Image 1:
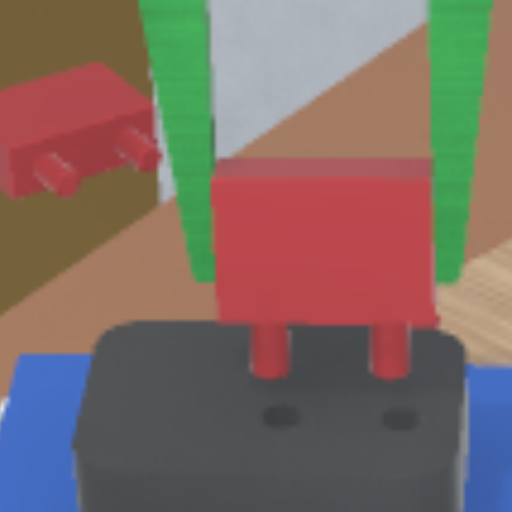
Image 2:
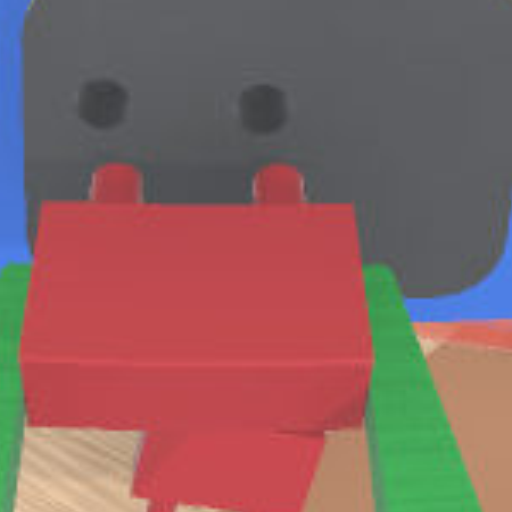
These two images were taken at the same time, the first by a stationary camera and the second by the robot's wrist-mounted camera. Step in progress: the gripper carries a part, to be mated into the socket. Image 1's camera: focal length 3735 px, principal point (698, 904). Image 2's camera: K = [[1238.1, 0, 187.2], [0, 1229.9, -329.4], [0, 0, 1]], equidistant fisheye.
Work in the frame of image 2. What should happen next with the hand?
Tilt the part's rear end 13° closer to the camera, pivoting on its leading end. Shift the part 2.6 mm left and 9.8 mm closer to the camera. Then push it straight in.
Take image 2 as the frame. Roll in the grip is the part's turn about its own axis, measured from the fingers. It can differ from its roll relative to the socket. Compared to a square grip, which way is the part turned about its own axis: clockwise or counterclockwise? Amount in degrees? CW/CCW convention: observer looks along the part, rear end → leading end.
0°
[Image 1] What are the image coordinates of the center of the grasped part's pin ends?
(331, 374)
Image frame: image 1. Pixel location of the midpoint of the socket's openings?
(340, 418)
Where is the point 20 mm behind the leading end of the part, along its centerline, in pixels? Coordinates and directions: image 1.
(327, 270)
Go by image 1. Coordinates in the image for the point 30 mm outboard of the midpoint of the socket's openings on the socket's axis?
(335, 276)
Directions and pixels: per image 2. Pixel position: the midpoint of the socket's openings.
(182, 107)
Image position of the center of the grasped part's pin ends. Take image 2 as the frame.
(197, 179)
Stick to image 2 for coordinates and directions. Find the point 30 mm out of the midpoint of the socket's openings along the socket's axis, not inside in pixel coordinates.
(174, 219)
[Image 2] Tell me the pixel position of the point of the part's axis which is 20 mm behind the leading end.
(196, 282)
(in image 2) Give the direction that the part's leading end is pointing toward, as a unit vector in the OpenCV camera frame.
[0.01, -0.33, 0.95]
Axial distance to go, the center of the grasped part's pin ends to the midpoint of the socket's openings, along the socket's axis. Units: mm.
3.2 mm
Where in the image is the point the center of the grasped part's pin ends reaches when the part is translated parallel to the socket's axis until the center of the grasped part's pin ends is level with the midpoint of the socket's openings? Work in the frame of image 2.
(198, 168)
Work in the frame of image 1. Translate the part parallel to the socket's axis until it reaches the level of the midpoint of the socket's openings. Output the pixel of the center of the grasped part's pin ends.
(331, 389)
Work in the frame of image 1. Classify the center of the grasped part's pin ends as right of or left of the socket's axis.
left
